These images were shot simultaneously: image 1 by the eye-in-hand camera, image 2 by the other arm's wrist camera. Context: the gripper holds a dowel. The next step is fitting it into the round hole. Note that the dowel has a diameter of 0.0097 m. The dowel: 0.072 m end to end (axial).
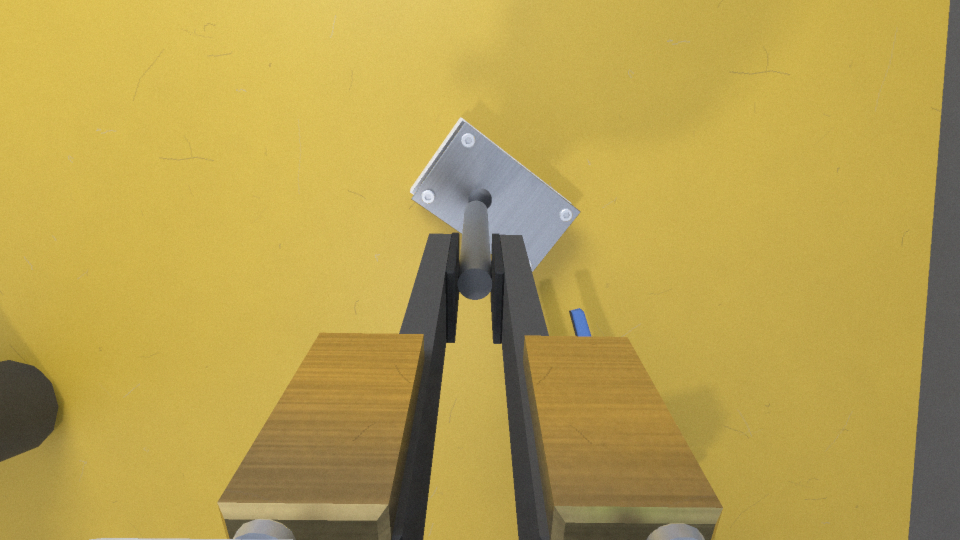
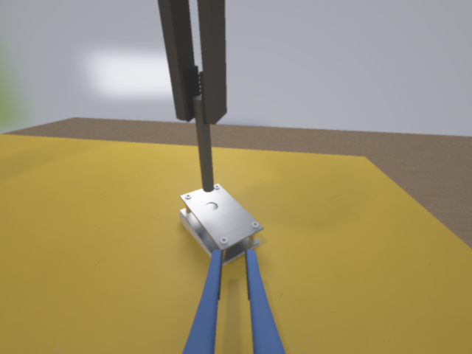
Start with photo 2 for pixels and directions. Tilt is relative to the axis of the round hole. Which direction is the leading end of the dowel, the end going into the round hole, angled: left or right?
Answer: right
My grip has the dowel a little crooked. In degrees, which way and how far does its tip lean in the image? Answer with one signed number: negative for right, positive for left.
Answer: -7°
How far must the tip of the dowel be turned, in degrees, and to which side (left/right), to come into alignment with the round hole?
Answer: 7 degrees, left
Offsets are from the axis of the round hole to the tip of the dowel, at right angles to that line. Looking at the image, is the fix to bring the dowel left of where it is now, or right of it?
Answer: The fix is to bring it right.
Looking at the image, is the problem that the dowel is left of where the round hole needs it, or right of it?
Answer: It's left of it.
